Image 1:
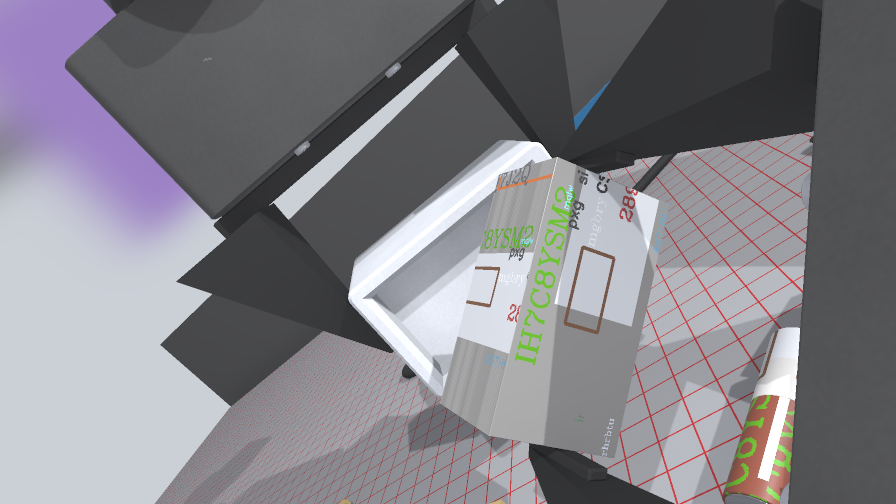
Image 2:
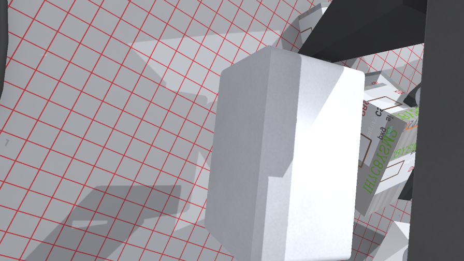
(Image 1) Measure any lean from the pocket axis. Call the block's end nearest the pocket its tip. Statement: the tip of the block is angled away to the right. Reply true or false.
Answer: false
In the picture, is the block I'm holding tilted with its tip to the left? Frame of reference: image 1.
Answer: Yes
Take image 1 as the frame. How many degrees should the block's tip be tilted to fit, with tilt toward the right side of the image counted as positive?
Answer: 16°
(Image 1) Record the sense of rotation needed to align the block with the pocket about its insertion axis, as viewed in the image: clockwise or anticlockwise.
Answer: clockwise
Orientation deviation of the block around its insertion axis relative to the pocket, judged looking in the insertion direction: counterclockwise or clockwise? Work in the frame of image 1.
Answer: counterclockwise
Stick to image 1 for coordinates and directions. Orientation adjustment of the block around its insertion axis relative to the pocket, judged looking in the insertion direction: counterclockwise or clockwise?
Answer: clockwise
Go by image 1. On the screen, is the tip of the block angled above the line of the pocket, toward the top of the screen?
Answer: No
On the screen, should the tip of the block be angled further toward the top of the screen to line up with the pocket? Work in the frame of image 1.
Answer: Yes
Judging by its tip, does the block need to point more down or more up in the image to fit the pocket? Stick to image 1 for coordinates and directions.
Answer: up
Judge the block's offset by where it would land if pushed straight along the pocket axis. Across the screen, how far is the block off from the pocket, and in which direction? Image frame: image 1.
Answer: 4.8 mm to the right
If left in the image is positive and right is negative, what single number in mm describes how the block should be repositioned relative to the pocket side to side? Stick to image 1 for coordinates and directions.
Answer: +4.8 mm
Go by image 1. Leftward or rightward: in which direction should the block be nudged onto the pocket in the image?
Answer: Leftward
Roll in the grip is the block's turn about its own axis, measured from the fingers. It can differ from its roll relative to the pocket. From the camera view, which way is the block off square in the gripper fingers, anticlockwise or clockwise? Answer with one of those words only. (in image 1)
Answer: clockwise
